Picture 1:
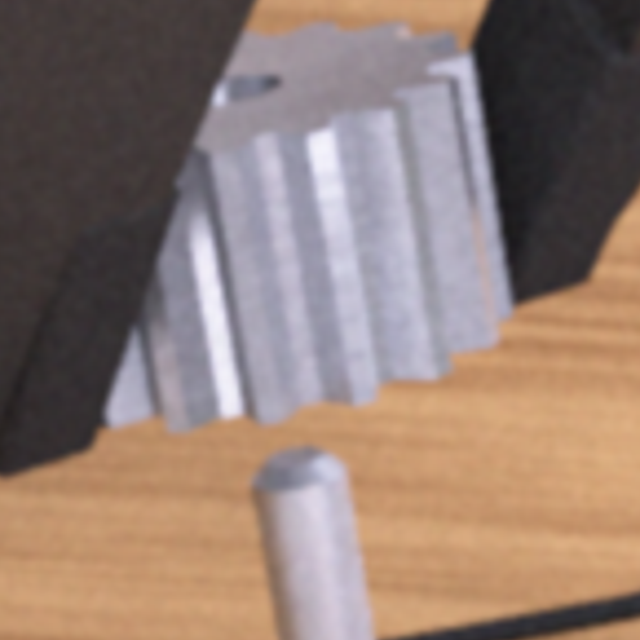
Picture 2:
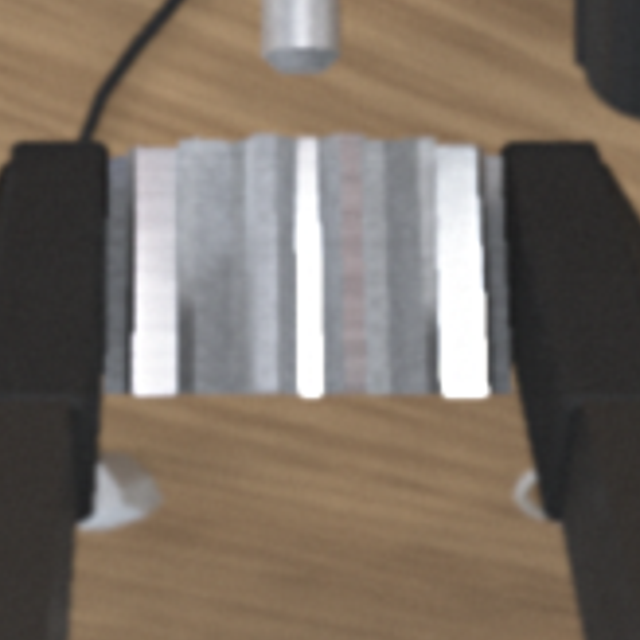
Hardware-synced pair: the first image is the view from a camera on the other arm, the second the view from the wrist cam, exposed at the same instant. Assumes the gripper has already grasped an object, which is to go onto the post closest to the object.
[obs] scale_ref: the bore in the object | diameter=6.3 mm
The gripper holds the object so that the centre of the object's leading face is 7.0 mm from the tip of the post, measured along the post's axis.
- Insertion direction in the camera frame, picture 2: [0.00, -0.96, 0.27]
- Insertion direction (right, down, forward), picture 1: [0.15, 0.93, 0.34]
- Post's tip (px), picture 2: (301, 70)
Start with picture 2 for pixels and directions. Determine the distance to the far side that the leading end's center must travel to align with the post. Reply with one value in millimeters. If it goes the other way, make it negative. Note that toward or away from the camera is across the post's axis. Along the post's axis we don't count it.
0.0
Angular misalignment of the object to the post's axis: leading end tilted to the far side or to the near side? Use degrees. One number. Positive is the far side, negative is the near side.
0
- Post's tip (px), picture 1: (295, 456)
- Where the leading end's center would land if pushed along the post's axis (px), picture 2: (302, 70)
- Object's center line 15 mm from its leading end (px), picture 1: (235, 115)
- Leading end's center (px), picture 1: (276, 349)
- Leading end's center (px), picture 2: (303, 162)
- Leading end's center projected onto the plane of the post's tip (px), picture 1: (295, 456)
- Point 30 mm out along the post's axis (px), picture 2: (306, 485)
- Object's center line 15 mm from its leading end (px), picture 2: (306, 369)
